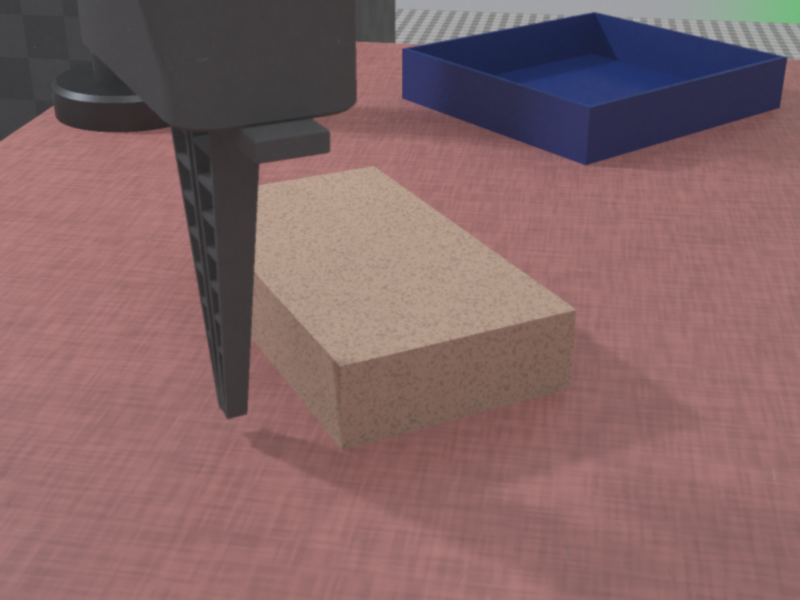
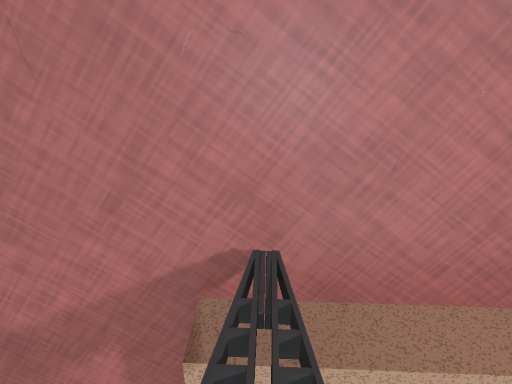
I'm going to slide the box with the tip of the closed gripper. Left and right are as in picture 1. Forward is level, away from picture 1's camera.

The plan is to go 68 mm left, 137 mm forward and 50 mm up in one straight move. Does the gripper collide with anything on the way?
No
